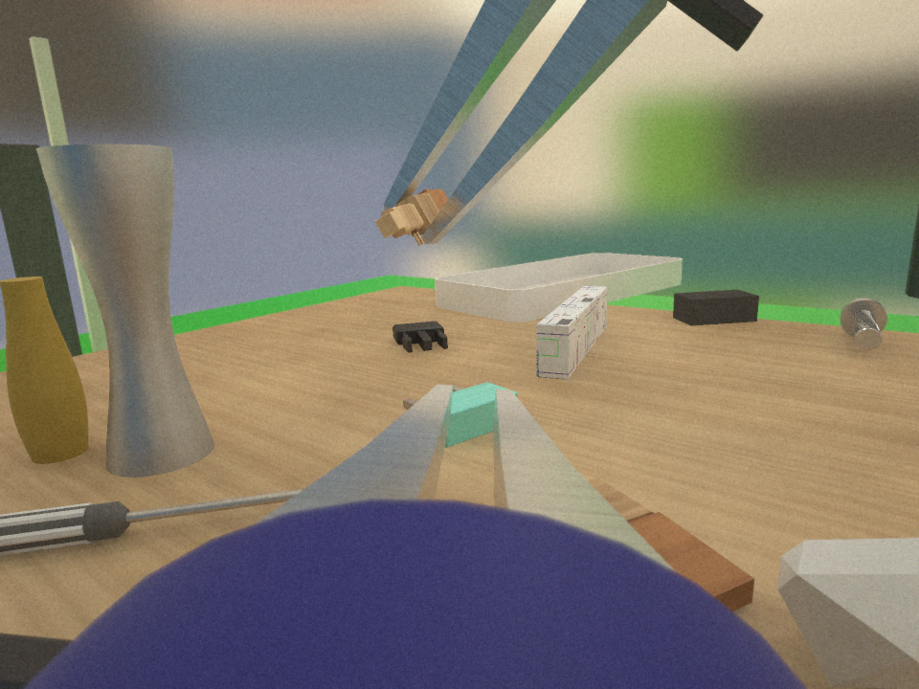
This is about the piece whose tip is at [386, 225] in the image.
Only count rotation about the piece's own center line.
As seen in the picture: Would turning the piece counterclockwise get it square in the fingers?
yes
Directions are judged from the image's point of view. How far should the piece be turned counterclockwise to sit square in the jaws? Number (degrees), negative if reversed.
24
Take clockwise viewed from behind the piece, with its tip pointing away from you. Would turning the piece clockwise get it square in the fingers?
yes
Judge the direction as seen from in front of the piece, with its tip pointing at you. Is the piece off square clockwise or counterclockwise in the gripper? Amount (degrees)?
clockwise, 24 degrees
